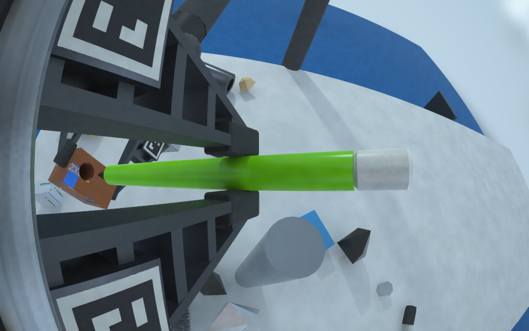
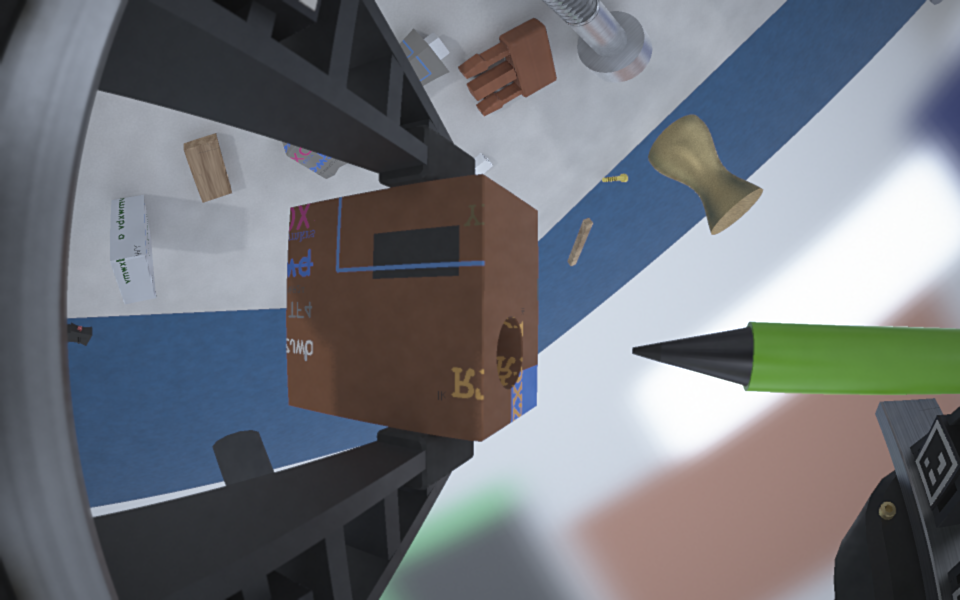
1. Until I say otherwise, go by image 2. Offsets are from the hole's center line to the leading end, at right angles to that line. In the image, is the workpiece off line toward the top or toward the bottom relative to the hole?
Toward the top

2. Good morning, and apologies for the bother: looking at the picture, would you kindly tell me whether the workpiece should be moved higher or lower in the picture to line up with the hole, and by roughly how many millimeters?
Lower, by 1 mm

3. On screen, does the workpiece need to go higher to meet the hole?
No

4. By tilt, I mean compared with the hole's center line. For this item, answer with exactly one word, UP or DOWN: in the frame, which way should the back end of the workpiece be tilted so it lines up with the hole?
UP

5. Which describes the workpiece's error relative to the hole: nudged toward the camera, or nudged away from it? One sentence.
It's nudged away from the camera.
